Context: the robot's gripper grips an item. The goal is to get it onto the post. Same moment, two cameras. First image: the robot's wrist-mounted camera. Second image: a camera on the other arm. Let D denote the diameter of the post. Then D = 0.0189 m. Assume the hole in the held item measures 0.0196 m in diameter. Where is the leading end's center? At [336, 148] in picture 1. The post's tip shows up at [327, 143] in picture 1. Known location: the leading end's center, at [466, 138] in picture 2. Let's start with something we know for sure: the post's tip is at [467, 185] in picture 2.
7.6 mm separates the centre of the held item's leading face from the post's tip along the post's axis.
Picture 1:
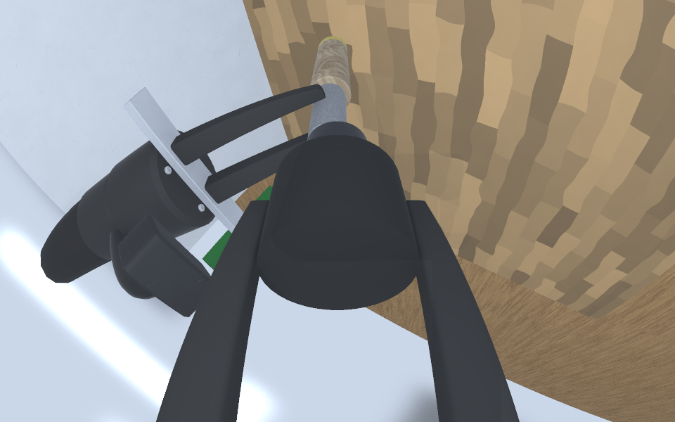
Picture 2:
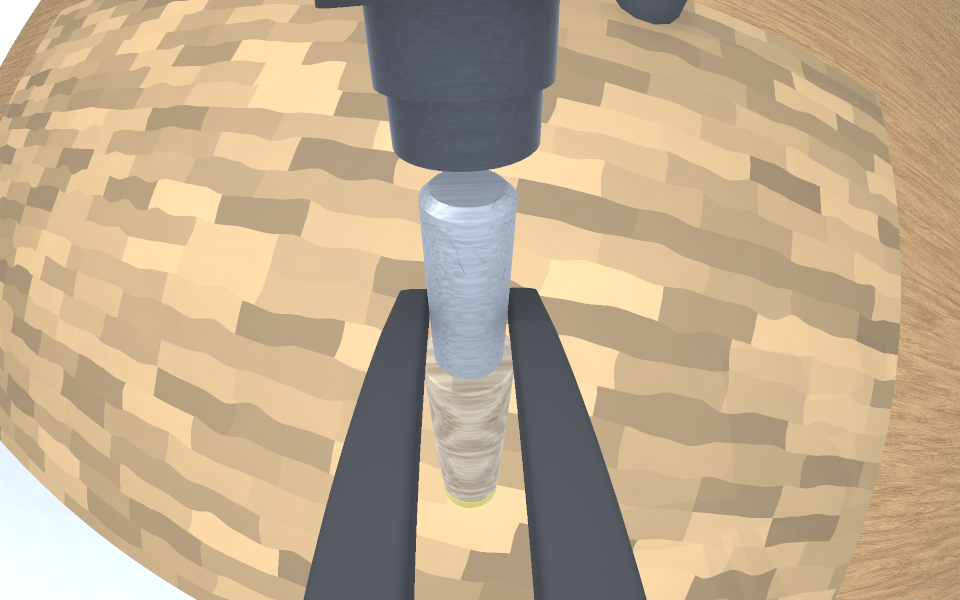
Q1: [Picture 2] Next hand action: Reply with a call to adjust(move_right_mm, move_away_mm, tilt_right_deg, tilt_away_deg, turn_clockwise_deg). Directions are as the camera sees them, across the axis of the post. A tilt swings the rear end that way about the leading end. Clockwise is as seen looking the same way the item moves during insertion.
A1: adjust(0.3, -4.8, 2, -1, 0)
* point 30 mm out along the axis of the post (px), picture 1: [325, 185]
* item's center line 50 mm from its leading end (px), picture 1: [337, 234]
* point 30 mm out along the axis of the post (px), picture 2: [468, 26]
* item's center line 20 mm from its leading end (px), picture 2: [462, 34]
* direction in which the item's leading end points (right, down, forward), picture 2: [0.02, 0.70, 0.71]
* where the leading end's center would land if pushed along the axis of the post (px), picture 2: [466, 173]
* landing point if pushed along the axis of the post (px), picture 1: [336, 139]

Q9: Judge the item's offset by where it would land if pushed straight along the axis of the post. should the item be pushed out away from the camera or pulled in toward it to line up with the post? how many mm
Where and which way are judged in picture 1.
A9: pushed out away from the camera, 2.2 mm

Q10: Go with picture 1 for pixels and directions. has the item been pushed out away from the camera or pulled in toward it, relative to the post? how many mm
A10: pulled in toward the camera, 2.2 mm
